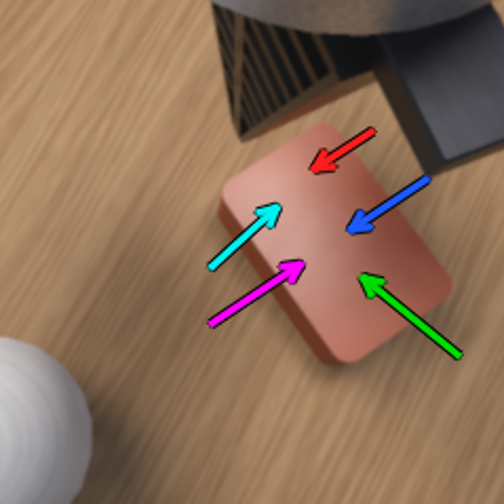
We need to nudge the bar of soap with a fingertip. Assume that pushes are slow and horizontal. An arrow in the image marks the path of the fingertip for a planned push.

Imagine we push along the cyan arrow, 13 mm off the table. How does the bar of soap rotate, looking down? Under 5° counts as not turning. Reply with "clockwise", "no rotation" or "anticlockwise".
clockwise
